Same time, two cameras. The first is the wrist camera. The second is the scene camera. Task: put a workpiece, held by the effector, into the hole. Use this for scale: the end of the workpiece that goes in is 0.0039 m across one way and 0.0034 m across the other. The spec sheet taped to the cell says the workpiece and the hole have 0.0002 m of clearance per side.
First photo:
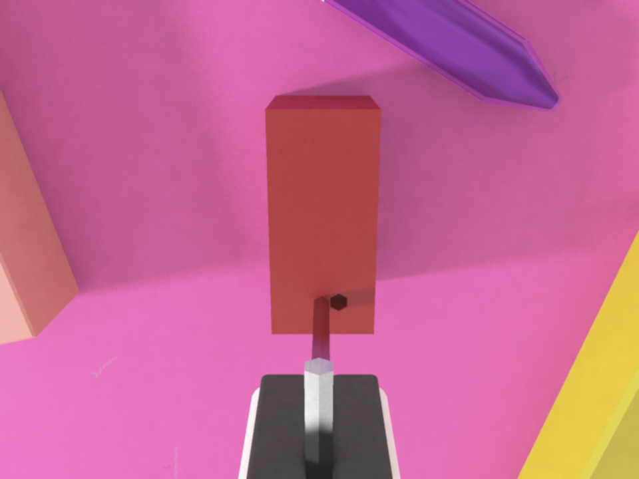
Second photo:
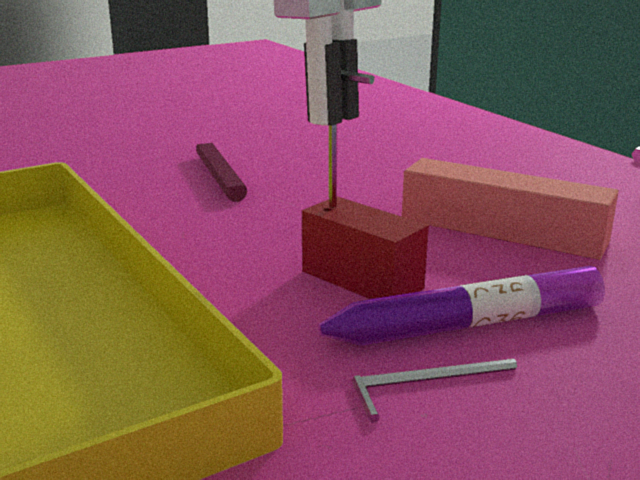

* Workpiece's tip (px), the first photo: (321, 303)
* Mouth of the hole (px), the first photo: (338, 302)
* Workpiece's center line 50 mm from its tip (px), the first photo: (319, 458)
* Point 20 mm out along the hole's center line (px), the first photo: (341, 346)
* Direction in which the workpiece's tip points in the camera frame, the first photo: [0.01, -0.34, 0.94]
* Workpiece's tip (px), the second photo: (332, 206)
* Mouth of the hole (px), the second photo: (327, 209)
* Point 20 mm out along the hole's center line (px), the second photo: (327, 165)
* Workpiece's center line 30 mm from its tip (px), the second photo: (332, 140)
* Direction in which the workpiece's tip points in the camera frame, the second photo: [0.02, 0.92, 0.39]
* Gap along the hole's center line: 0.2 mm
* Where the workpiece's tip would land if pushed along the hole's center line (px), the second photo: (332, 207)
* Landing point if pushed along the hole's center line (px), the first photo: (321, 303)
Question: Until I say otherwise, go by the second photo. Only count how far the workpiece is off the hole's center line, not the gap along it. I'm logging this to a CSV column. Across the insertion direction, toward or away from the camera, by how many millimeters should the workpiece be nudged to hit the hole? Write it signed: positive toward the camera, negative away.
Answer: 3.0
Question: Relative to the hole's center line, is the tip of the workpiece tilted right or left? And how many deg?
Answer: Right, 0.7°
